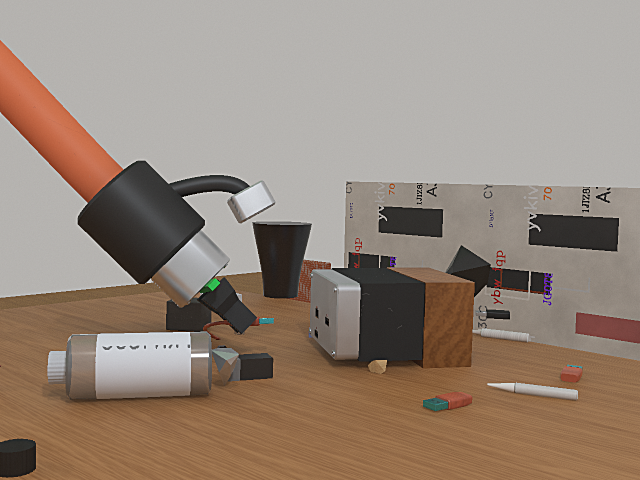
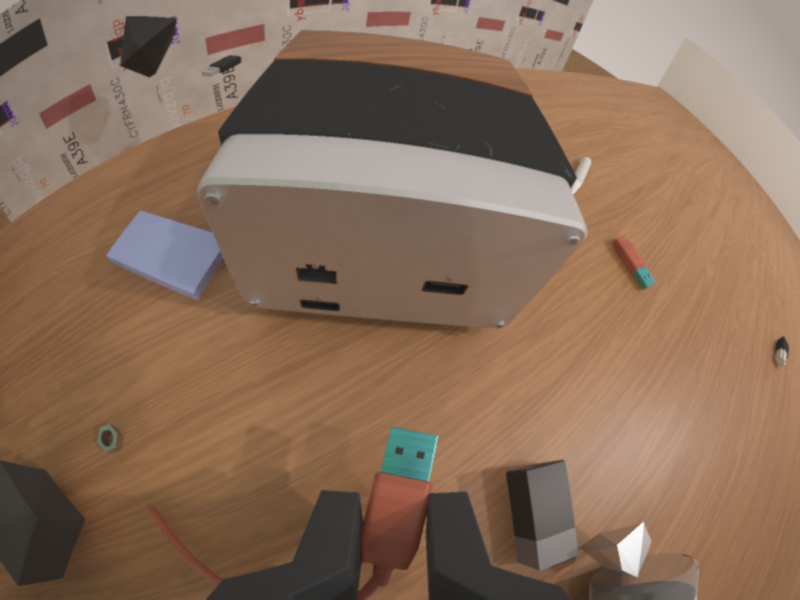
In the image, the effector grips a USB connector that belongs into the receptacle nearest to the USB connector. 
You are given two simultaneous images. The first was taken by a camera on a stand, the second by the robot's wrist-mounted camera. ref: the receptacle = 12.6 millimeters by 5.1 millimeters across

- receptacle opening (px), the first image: (327, 321)
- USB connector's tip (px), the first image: (273, 320)
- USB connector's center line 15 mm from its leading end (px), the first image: (255, 321)
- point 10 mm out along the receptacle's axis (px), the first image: (315, 321)
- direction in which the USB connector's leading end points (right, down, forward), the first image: [1.00, -0.03, 0.03]
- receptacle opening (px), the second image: (445, 288)
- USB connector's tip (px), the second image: (414, 431)
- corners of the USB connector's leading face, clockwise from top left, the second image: (390, 426), (438, 435), (436, 437), (391, 428)
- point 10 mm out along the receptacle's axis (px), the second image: (446, 317)
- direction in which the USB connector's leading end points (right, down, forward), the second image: [0.21, -0.86, 0.46]
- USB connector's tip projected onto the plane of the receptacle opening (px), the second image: (414, 285)
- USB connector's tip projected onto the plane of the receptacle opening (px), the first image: (324, 319)

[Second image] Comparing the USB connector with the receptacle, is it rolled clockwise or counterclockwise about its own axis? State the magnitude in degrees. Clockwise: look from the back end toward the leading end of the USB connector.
counterclockwise, 10°

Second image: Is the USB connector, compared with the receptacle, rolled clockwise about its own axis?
no

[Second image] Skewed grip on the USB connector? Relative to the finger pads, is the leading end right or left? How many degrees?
right, 12°

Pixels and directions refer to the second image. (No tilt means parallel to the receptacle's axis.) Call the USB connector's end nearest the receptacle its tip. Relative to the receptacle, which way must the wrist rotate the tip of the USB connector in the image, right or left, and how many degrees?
Left, 11 degrees

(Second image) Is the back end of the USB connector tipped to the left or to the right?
left

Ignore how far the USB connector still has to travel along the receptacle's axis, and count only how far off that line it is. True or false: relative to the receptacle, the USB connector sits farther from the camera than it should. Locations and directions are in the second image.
False

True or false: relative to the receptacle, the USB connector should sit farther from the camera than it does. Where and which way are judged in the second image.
True
